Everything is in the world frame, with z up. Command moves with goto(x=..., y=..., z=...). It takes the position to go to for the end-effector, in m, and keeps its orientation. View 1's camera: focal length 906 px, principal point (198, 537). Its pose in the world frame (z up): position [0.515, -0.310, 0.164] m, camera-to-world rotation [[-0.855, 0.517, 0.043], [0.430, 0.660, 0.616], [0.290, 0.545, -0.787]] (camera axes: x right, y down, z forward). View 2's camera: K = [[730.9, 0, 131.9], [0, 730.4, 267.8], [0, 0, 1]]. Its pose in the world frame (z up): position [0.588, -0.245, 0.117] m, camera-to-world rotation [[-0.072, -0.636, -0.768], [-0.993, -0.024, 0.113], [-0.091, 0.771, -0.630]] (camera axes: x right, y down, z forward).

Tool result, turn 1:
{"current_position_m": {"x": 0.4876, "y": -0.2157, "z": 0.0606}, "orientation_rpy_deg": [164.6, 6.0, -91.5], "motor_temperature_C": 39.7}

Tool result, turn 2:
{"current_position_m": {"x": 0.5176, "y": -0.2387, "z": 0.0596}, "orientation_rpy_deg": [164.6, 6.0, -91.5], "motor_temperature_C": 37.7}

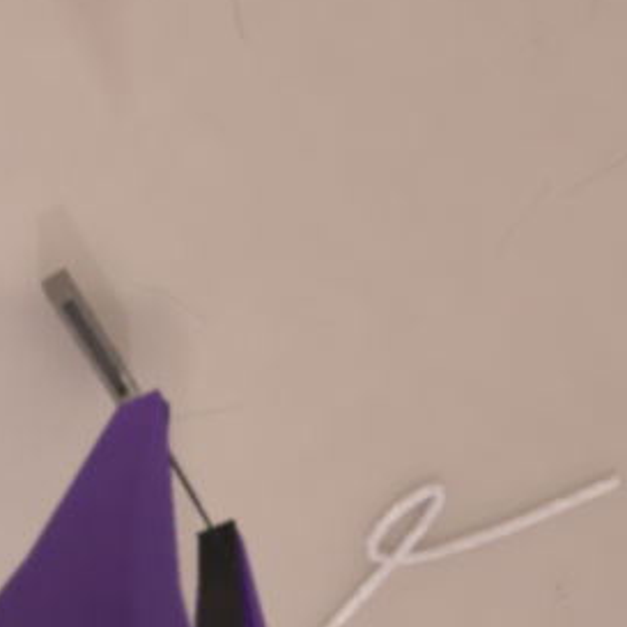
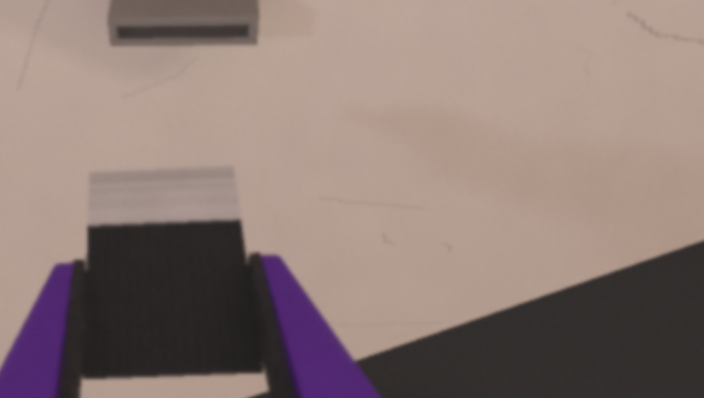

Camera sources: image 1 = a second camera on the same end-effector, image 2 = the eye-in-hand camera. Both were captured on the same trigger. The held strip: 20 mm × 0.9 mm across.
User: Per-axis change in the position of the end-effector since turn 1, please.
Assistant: {"x": 0.0300, "y": -0.0230, "z": -0.0010}
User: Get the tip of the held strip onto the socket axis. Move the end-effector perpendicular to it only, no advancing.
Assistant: goto(x=0.5196, y=-0.2402, z=0.0596)
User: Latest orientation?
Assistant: [164.6, 6.0, -91.5]
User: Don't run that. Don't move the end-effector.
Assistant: goto(x=0.5176, y=-0.2387, z=0.0596)
